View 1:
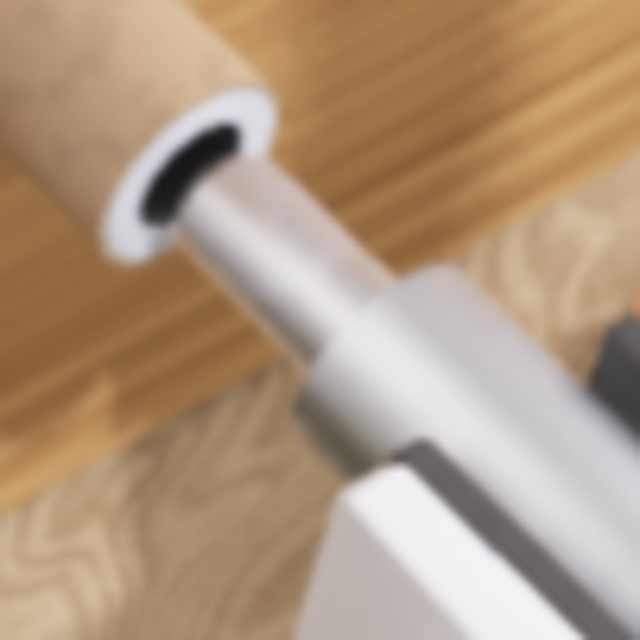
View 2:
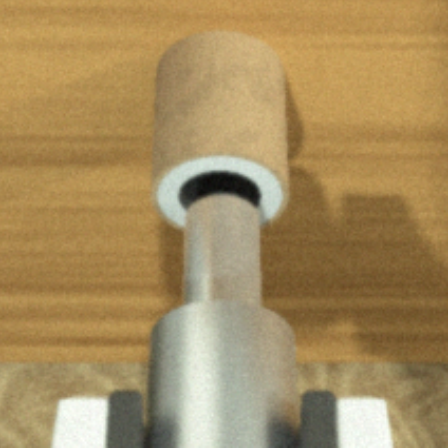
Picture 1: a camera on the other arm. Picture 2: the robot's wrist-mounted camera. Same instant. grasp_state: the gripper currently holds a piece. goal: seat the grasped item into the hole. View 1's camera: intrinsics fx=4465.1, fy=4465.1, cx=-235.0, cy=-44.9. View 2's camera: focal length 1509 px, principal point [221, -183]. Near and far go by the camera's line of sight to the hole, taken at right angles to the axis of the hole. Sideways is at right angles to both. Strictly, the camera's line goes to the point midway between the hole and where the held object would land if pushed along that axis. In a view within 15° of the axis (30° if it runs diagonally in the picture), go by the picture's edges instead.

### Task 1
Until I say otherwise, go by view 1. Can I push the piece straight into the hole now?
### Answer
Yes. It's lined up and straight, so push it straight in.
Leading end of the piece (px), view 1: [211, 190]
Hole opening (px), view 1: [190, 174]
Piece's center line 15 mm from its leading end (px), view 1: [444, 418]
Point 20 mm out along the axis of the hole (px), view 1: [503, 480]
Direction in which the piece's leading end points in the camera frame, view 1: [-0.60, -0.61, 0.52]
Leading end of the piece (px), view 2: [221, 209]
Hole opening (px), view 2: [219, 195]
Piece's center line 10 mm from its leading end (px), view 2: [221, 329]
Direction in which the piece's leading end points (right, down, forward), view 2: [0.00, -0.63, 0.78]
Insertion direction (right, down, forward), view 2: [0.00, -0.63, 0.78]
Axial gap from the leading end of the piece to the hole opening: 1.2 mm
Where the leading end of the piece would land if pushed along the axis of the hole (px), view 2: [221, 195]
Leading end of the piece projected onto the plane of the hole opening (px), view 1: [193, 172]
